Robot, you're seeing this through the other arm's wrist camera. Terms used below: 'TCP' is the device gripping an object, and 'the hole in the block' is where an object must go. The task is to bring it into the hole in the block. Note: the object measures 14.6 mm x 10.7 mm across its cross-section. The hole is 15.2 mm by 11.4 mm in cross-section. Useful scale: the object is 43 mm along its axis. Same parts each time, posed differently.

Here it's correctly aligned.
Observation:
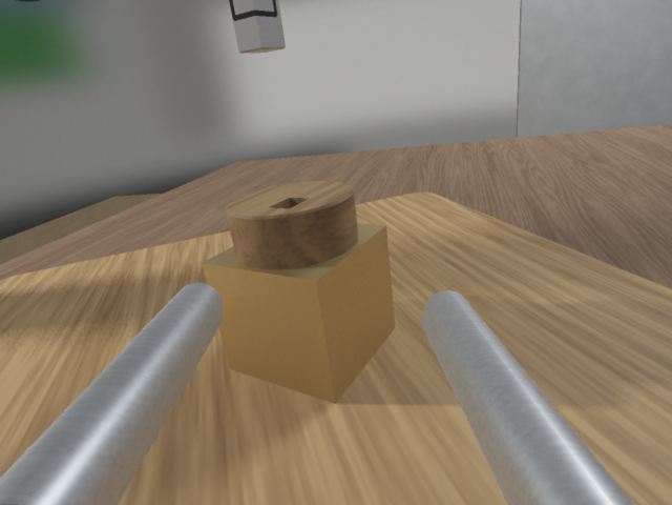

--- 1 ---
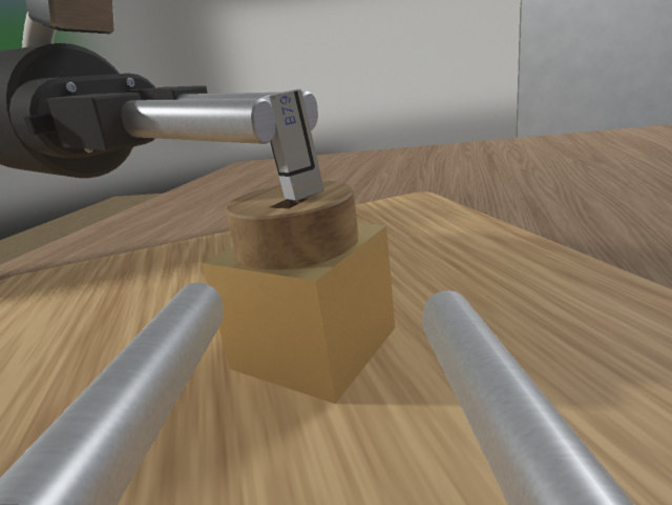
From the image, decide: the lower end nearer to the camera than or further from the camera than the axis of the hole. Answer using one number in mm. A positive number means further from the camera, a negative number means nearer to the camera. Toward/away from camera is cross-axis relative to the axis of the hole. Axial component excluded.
4.9

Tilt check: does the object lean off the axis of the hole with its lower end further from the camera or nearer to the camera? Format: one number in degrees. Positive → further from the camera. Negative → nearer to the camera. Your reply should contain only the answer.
-4

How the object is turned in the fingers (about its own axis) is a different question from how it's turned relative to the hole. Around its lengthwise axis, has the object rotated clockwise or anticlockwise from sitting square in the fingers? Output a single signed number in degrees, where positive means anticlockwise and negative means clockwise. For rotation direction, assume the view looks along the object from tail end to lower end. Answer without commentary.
-26

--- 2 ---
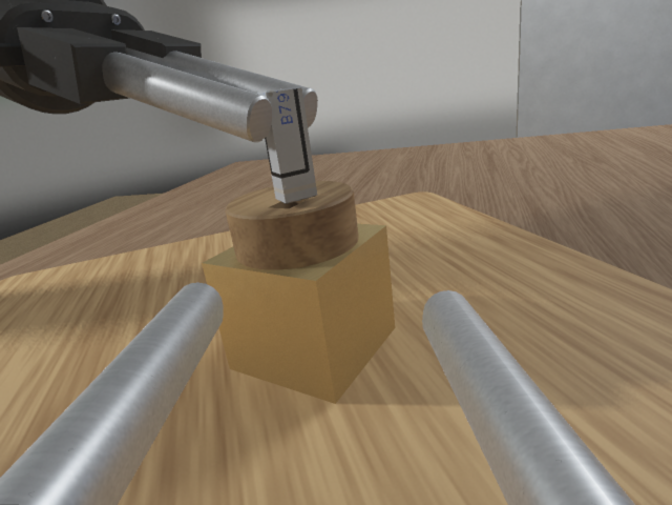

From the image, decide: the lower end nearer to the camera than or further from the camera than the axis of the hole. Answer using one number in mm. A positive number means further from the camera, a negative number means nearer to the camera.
-2.5

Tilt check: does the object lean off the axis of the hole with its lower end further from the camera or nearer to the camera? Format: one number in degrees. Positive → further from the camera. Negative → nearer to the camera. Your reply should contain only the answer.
0

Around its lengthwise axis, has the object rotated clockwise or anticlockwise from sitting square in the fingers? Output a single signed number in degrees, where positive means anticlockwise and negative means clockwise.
-30

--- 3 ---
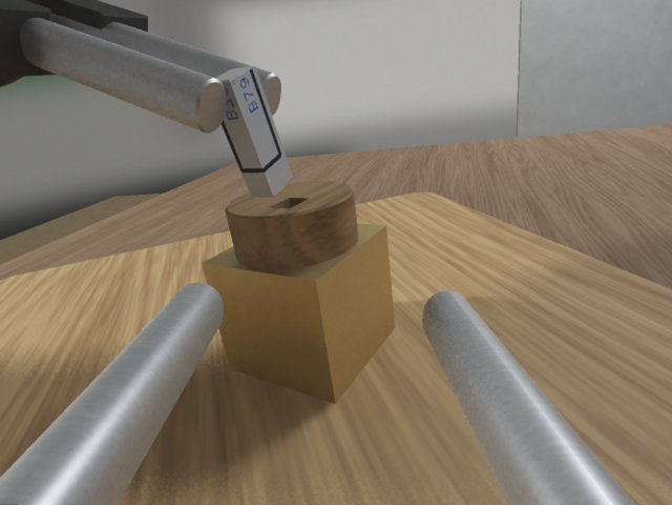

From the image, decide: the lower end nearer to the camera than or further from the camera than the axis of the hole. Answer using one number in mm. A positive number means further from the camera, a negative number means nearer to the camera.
-13.8

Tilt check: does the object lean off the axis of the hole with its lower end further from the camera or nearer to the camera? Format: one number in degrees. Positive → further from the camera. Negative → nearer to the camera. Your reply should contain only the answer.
12

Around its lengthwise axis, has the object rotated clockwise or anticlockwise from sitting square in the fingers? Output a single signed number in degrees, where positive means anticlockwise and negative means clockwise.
-2

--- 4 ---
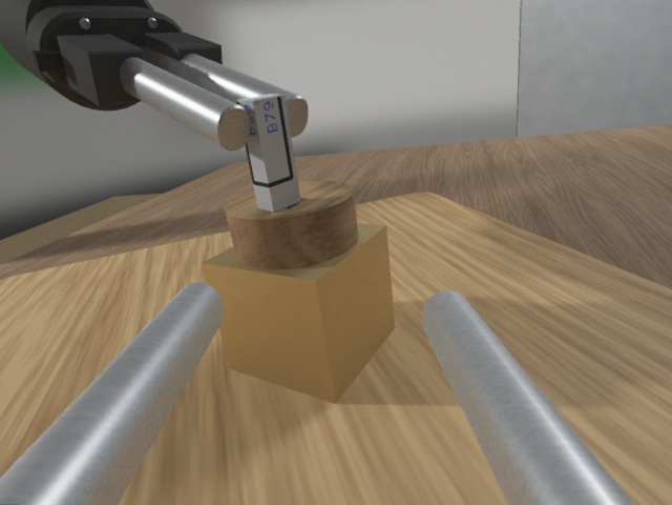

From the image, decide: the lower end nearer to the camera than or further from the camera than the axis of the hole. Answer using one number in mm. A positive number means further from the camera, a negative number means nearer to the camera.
-4.5

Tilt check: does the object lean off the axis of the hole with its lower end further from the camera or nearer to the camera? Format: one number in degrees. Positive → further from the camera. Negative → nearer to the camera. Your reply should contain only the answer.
3

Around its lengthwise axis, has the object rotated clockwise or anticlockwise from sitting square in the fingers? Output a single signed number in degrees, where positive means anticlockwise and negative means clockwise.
0

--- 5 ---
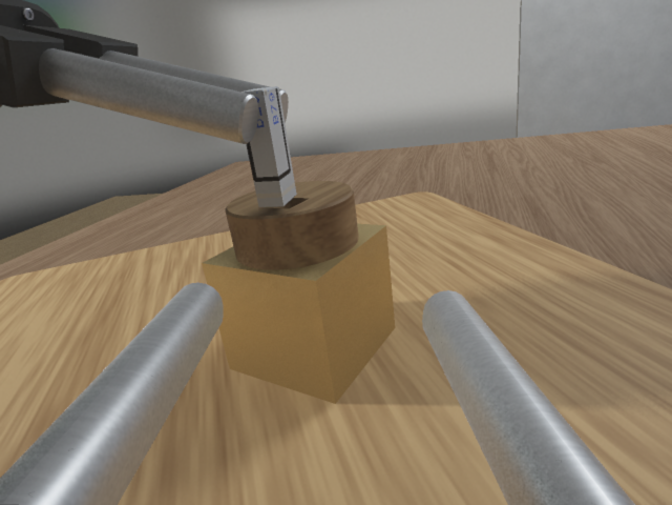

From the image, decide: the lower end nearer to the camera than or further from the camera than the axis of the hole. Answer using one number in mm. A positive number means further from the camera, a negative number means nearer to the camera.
-7.7

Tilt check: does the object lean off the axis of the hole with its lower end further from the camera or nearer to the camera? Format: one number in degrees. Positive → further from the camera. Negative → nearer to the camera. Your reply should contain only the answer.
2

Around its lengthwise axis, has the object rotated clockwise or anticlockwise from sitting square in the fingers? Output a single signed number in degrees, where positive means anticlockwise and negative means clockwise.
0

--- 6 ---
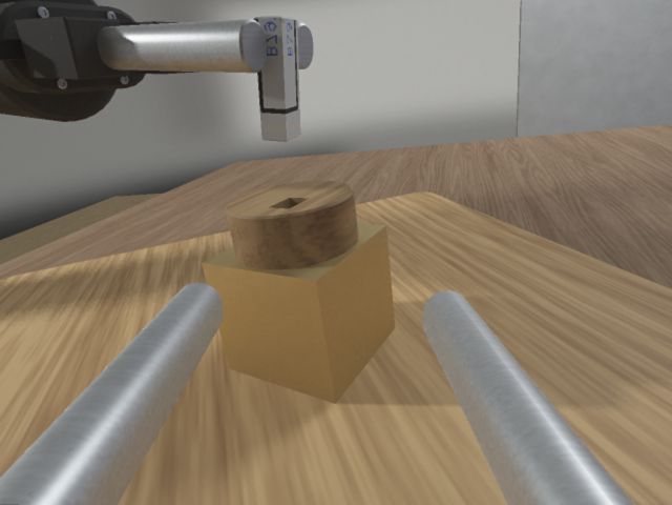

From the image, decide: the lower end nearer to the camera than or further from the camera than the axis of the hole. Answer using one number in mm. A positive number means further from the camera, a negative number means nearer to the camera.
1.6

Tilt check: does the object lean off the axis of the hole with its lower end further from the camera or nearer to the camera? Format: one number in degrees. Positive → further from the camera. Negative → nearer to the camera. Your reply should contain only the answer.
5

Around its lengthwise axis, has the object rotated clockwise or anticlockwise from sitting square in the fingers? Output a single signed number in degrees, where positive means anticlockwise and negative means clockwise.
14

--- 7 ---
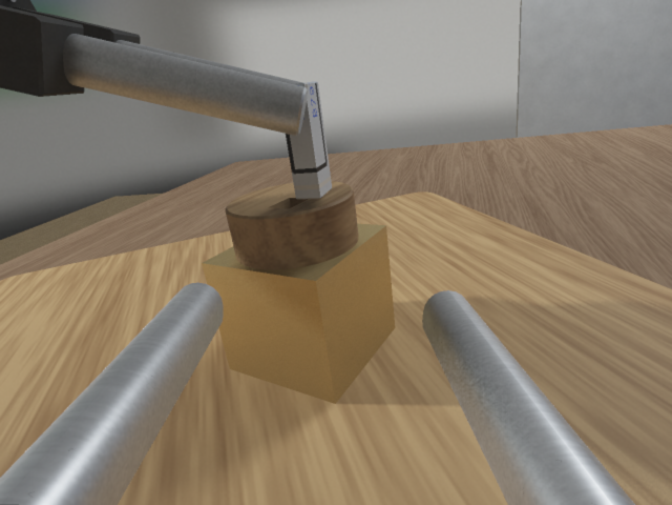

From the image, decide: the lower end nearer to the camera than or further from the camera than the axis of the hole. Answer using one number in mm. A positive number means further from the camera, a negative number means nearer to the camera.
-5.3

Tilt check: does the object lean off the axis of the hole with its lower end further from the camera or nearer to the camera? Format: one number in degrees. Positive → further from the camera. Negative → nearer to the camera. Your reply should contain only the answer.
0

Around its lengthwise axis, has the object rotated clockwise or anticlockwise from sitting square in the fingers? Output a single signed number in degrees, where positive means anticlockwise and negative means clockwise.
-15
